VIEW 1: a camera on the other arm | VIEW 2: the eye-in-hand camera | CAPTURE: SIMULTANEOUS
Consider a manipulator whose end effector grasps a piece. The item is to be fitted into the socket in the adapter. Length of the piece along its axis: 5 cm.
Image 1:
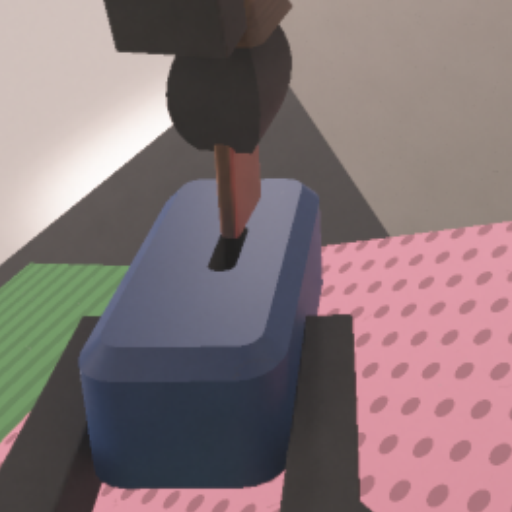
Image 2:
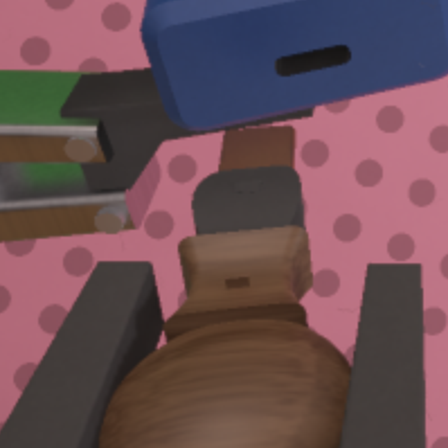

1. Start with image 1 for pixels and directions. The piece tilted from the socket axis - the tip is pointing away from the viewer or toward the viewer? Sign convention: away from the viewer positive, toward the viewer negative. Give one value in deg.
4

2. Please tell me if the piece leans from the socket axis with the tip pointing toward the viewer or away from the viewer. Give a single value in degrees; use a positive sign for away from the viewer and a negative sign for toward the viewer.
4

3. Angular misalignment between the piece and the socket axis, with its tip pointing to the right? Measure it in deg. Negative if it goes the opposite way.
0

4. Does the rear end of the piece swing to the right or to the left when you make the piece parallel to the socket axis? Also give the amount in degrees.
0°

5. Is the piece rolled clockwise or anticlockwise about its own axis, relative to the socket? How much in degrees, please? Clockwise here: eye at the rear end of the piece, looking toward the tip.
7° clockwise

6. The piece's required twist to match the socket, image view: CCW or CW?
CCW

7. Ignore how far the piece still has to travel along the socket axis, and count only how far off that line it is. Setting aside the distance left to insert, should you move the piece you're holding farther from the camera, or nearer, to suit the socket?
Farther

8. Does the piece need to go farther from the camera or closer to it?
Farther from the camera, by 8.8 mm.

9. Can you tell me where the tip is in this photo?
[241, 215]

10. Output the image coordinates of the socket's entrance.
[228, 247]

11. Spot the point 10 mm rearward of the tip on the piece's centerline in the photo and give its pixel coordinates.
[236, 136]

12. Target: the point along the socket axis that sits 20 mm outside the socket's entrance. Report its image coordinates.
[216, 97]

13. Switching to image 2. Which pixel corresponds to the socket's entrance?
[313, 60]

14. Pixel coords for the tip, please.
[260, 133]

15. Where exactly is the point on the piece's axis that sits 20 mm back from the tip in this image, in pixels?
[249, 244]

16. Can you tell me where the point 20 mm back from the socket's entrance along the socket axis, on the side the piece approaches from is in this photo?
[320, 150]

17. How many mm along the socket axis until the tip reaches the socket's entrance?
8.9 mm

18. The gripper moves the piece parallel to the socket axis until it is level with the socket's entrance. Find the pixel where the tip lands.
[260, 94]

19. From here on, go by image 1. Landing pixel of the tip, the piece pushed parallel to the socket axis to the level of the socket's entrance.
[246, 284]

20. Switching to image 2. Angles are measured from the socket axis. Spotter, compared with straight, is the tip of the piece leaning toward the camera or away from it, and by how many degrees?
Toward the camera, 2°

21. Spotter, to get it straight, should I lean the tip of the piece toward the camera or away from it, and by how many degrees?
Away from the camera, 2°
